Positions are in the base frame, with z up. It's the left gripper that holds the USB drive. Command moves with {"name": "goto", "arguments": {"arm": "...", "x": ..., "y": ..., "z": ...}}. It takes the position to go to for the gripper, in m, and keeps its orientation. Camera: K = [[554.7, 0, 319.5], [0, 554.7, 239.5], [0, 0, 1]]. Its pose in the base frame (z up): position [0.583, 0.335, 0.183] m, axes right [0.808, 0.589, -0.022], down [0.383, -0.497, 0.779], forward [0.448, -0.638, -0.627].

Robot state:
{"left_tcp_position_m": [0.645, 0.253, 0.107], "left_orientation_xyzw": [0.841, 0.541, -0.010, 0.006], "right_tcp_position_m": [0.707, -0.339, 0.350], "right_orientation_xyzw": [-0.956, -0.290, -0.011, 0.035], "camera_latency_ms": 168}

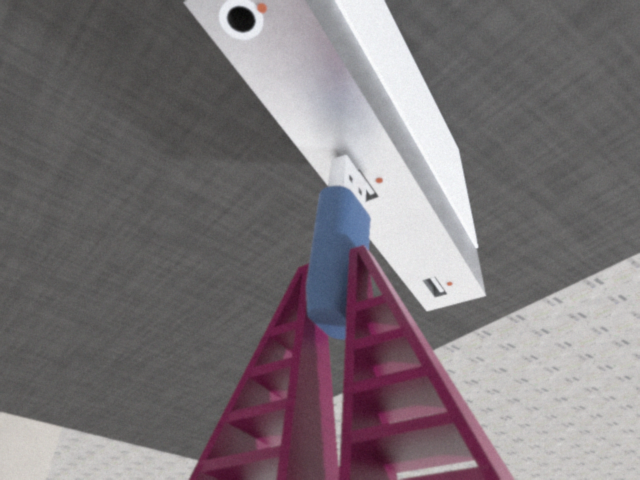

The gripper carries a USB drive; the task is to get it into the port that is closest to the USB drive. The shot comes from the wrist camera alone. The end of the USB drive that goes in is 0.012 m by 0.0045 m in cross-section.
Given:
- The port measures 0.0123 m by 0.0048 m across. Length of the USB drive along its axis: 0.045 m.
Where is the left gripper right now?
[0.645, 0.253, 0.107]
